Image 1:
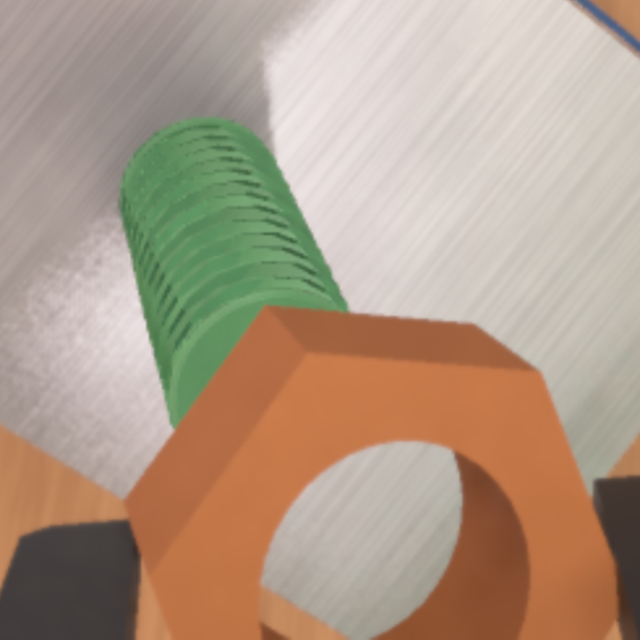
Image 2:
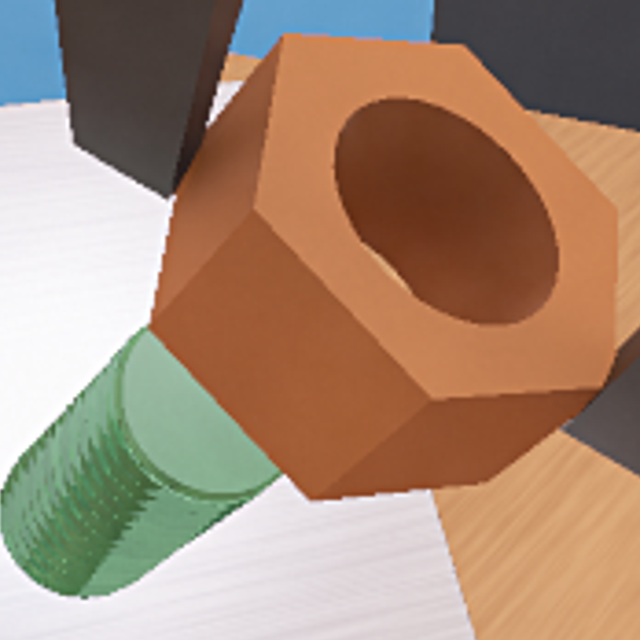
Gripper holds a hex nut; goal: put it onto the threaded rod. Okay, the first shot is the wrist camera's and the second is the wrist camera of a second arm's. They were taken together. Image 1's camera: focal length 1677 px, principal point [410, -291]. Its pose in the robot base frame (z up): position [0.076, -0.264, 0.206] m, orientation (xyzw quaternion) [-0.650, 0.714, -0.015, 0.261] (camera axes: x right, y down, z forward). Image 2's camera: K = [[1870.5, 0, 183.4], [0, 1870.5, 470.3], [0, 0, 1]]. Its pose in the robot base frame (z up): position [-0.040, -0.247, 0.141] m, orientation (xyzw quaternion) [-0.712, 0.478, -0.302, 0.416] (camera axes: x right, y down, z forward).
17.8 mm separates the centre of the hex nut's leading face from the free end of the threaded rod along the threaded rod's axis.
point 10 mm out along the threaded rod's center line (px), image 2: [264, 356]
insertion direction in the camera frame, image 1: [-0.27, -0.14, 0.95]

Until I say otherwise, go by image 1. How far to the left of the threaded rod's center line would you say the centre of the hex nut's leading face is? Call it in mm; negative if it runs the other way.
-2

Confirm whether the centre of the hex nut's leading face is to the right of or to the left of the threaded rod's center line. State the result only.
right

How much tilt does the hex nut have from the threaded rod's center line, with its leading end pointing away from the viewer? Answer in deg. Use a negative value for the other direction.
15

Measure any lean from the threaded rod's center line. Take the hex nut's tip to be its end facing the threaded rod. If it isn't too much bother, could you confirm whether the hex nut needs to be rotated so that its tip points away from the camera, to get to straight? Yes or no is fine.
No
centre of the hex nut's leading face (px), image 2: [331, 323]
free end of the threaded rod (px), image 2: [214, 400]
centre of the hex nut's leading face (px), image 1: [343, 512]
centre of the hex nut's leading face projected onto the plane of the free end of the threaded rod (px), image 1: [289, 374]
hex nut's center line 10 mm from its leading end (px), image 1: [381, 567]
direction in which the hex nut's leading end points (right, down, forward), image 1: [-0.27, 0.13, 0.95]
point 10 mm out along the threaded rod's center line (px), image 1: [297, 461]
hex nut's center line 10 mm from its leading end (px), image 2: [416, 241]
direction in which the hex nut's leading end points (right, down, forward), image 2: [-0.47, 0.45, 0.76]
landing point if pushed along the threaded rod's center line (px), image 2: [235, 403]

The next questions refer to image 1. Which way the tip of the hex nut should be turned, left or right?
It should be turned to the right.

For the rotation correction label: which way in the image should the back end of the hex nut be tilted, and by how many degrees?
Left, 5°
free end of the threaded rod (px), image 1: [270, 387]

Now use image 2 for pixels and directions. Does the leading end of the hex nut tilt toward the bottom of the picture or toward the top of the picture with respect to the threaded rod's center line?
down

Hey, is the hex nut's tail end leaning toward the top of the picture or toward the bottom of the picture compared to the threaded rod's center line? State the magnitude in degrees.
up, 13 deg
